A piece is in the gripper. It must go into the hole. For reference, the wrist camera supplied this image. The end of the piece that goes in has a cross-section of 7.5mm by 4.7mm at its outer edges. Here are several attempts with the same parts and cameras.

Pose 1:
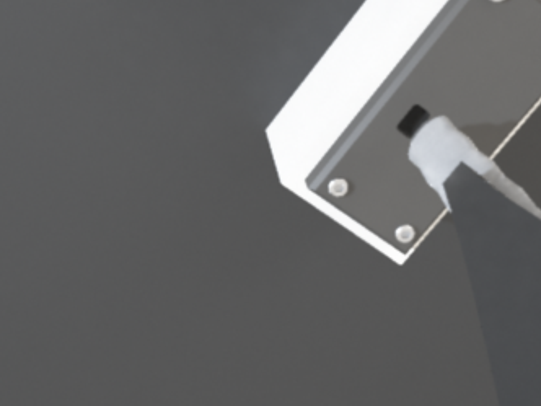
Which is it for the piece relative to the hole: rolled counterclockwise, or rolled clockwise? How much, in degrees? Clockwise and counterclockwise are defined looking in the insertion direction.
0.0 degrees

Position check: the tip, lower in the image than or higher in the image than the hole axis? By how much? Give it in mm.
0 mm

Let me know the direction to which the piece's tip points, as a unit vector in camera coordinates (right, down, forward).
[-0.08, -0.33, 0.94]

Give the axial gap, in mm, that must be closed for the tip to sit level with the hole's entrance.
8 mm

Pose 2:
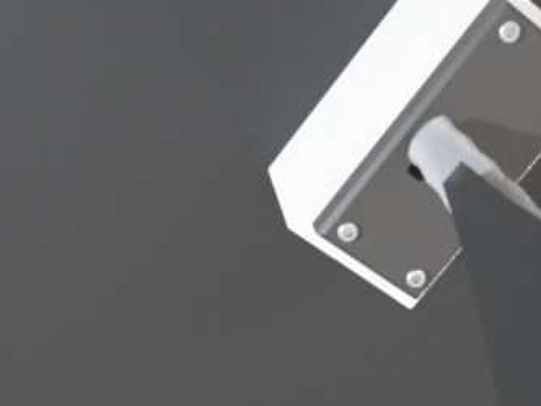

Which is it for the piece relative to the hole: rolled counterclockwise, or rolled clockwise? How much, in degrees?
0.0 degrees

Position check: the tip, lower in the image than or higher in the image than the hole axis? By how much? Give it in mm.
8 mm higher

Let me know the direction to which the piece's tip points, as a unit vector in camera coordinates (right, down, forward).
[-0.08, -0.33, 0.94]

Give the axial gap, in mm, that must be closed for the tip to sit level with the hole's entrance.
0 mm

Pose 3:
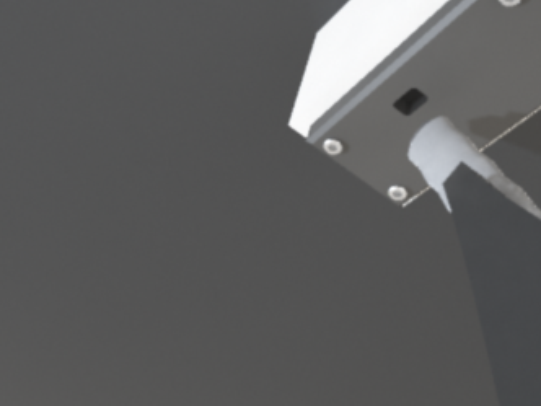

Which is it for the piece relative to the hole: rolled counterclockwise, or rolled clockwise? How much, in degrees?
0.7 degrees clockwise

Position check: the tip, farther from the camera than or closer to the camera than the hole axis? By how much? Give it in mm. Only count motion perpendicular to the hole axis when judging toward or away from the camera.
3 mm farther

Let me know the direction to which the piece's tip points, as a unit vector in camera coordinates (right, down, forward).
[-0.08, -0.33, 0.94]

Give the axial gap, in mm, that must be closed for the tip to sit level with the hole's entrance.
8 mm

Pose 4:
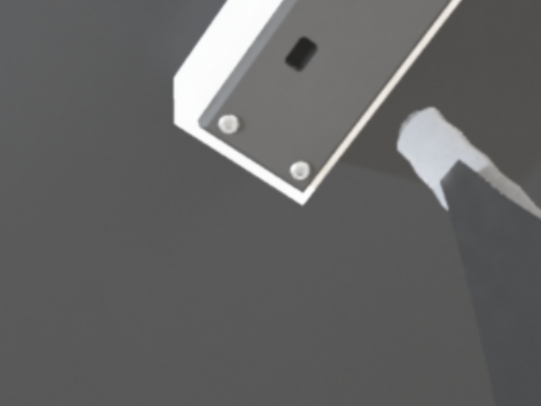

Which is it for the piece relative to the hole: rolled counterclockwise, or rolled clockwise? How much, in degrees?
1.3 degrees clockwise

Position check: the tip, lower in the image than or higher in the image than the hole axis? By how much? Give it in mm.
14 mm lower

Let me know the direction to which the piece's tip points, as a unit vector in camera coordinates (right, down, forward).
[-0.13, -0.36, 0.92]

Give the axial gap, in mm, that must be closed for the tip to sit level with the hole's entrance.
14 mm

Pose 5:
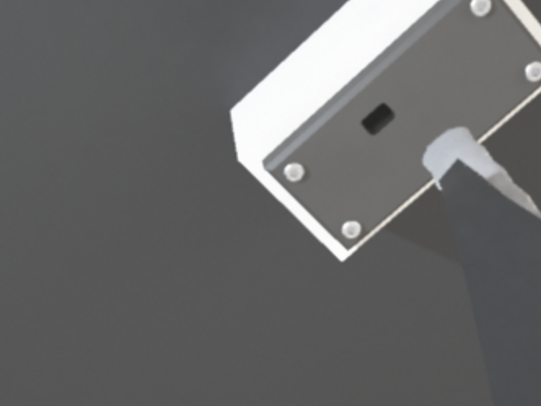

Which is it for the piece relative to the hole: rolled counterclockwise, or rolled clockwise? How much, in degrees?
0.4 degrees clockwise

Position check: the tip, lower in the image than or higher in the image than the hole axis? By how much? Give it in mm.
2 mm lower

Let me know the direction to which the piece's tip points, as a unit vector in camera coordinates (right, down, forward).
[0.01, -0.29, 0.96]

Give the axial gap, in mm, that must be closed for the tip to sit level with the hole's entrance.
11 mm

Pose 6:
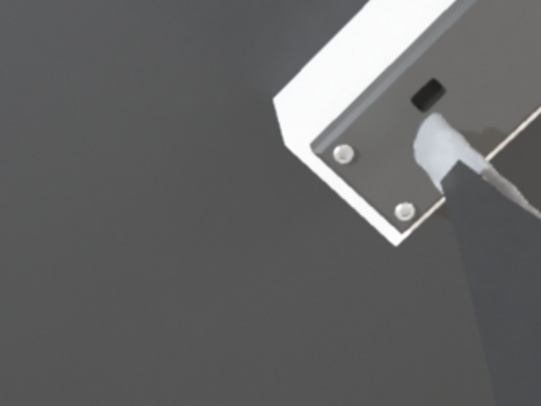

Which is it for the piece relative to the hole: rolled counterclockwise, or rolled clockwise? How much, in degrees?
30.6 degrees counterclockwise

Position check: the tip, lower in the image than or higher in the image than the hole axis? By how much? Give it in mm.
7 mm lower

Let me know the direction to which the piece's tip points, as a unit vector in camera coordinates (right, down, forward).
[-0.08, -0.33, 0.94]

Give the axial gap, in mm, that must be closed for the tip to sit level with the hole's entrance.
5 mm
